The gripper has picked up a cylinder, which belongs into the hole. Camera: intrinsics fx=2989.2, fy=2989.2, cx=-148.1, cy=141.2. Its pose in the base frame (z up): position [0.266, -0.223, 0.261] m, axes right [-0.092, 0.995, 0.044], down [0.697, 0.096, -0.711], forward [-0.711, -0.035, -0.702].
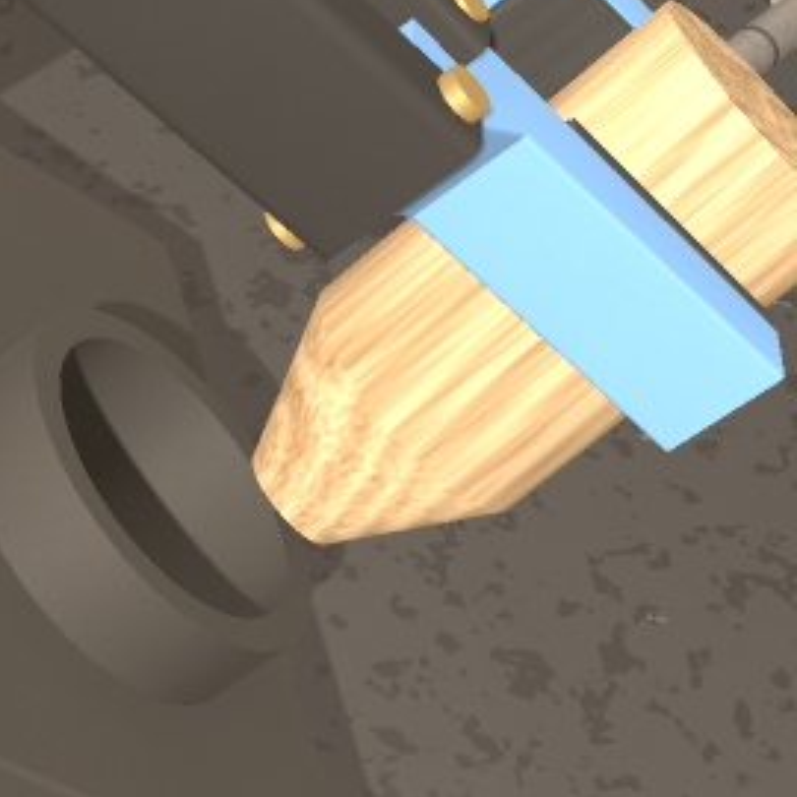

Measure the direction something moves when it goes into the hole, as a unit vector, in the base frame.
[0.15, -0.64, -0.76]

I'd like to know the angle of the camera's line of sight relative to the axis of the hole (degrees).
65°

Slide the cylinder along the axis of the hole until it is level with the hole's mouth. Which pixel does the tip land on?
(272, 511)

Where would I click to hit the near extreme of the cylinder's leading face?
(276, 509)

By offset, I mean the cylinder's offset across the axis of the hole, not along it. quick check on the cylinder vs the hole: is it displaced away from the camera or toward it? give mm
away from the camera, 13.1 mm

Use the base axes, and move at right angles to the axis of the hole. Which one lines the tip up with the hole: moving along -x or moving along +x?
+x

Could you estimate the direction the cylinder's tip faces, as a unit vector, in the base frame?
[0.26, -0.63, -0.73]

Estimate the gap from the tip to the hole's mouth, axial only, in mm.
2.4 mm

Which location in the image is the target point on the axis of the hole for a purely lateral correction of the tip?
(194, 461)

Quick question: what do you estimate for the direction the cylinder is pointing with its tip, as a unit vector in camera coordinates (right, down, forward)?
[-0.69, 0.64, 0.35]

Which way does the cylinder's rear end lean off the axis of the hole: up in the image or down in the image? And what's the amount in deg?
Up, 3°

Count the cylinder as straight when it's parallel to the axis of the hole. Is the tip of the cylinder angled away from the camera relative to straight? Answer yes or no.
no

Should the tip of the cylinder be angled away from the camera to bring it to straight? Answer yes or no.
yes

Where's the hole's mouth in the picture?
(175, 475)

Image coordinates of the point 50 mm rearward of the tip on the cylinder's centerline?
(693, 172)

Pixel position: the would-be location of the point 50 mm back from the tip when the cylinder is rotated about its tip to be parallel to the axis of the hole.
(705, 205)

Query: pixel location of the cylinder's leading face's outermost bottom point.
(327, 543)
